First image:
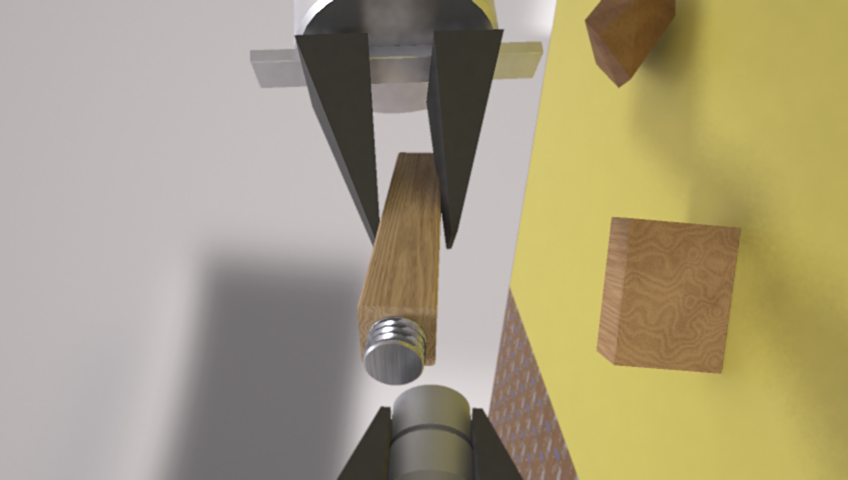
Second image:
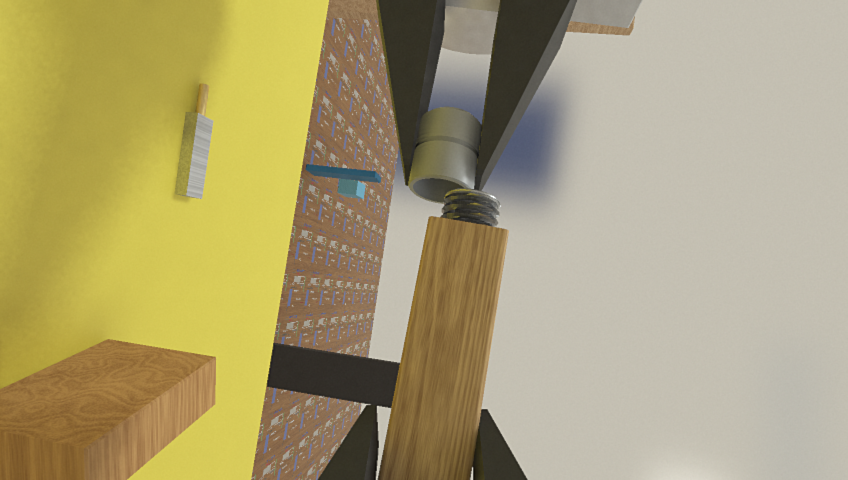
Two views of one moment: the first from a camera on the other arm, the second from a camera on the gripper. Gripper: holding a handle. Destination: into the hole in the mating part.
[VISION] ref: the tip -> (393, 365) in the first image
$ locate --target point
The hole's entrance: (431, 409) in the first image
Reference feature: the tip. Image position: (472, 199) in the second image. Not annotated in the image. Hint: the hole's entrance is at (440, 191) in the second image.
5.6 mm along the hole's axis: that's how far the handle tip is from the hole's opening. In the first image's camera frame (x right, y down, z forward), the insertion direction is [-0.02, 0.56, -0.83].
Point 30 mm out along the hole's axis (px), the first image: (432, 326)
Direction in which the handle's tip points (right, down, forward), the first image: [-0.05, 0.52, -0.85]
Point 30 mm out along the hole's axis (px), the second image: (424, 288)
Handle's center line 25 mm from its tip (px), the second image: (457, 287)
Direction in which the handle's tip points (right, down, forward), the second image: [0.19, -0.94, 0.28]
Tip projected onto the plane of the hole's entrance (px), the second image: (475, 181)
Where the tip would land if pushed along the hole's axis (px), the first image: (392, 382)

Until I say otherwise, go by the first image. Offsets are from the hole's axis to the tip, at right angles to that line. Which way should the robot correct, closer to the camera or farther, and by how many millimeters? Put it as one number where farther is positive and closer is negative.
+9.2 mm

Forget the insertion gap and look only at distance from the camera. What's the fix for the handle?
Move it away from the camera.

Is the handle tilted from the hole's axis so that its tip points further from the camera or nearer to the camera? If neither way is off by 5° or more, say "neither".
neither

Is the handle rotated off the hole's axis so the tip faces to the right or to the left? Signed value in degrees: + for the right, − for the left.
-1.8

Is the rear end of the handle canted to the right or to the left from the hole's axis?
Right

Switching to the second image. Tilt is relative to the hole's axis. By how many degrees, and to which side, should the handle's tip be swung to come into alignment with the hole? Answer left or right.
1.6 degrees, left

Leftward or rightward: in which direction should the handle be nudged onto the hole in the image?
Leftward

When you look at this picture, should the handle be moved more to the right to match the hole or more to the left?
left
